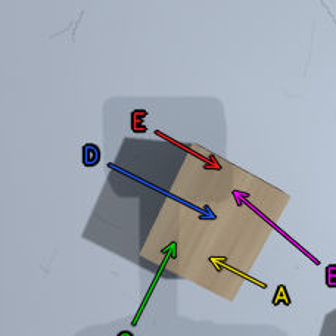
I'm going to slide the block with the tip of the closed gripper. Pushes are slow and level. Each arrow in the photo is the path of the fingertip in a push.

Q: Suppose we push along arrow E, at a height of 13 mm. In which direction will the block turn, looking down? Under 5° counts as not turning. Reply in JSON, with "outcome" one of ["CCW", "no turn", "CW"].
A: {"outcome": "CW"}
